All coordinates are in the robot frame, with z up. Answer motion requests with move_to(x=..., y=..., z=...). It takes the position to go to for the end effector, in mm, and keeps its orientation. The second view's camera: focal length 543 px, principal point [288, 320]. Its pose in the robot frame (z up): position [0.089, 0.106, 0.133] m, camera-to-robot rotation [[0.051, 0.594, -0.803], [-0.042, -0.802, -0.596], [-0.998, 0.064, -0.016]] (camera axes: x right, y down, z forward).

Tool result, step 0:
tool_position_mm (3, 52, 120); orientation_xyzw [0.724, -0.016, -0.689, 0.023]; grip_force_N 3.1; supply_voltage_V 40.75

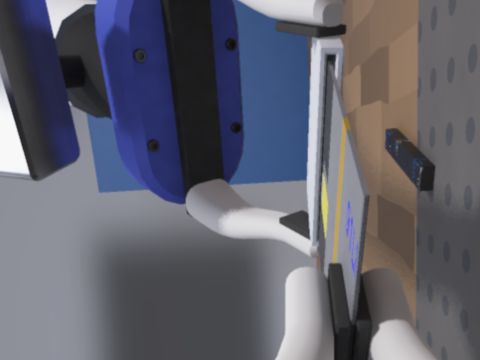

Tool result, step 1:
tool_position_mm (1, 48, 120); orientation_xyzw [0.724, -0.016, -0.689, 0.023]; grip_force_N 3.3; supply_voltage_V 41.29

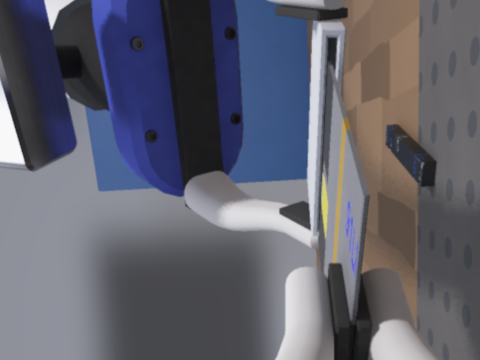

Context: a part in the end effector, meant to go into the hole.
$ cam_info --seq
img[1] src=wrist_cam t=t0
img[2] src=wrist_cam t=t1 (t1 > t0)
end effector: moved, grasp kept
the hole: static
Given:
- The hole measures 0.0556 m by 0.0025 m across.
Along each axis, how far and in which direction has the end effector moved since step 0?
(-2, -4, 0)
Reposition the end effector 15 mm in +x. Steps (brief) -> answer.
Now at (1, 48, 120)
Move by (15, 0, 0)
x: 1 + 15 = 16
y: 48 + 0 = 48
z: 120 + 0 = 120
So: move_to(x=16, y=48, z=120)
